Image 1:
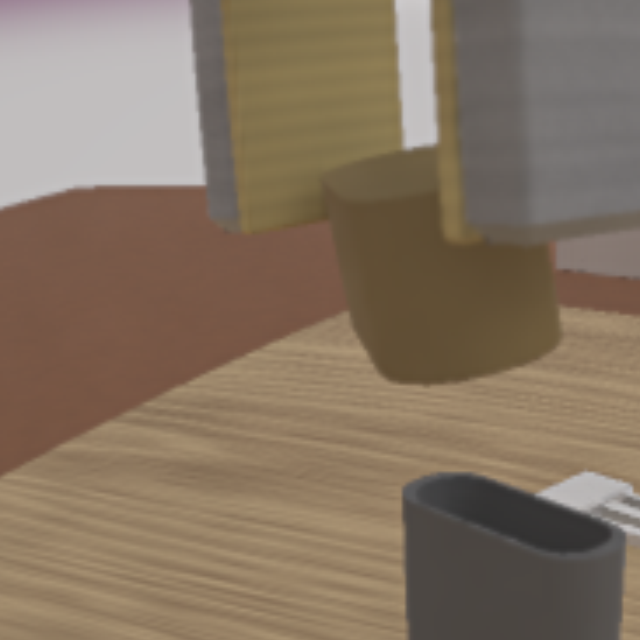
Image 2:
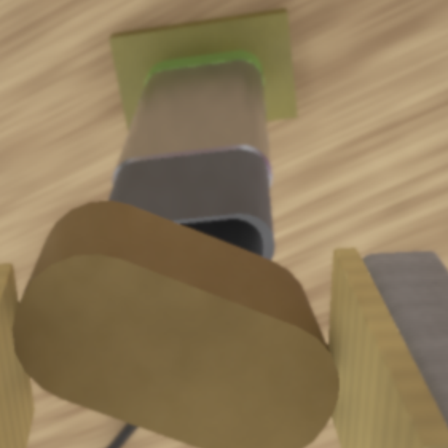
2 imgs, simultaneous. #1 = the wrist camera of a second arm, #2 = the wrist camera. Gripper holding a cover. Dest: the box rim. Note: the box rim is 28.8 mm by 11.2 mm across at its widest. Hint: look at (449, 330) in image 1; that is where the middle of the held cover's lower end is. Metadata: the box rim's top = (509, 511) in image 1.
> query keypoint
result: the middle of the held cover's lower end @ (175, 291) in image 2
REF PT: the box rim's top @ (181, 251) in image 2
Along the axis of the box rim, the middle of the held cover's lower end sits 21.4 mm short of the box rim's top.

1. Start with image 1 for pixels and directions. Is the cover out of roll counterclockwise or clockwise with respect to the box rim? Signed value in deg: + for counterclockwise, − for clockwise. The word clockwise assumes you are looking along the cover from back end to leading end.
-32
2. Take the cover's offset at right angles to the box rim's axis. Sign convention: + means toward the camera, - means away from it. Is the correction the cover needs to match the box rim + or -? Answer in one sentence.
The correction is -.
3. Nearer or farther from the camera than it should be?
nearer
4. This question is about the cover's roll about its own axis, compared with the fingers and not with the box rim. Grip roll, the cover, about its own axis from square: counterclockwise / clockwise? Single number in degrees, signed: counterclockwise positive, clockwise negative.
-25
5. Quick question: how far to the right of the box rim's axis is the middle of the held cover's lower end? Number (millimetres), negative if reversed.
-6.4
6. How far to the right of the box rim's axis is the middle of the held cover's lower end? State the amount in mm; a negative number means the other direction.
-6.4
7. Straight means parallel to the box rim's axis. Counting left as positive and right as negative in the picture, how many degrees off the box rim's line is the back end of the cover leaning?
11°
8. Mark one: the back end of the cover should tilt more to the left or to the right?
right
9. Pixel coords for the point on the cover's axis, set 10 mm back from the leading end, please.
(431, 233)
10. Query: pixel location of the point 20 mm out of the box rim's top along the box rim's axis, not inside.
(513, 333)
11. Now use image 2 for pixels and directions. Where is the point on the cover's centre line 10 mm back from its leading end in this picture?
(176, 331)
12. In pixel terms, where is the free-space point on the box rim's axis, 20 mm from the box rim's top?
(171, 332)
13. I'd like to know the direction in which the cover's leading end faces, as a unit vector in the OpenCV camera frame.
[0.00, -0.28, 0.96]
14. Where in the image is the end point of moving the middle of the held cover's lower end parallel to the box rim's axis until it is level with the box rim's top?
(186, 209)
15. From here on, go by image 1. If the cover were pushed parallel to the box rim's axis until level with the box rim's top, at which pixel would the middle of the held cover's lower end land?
(449, 526)
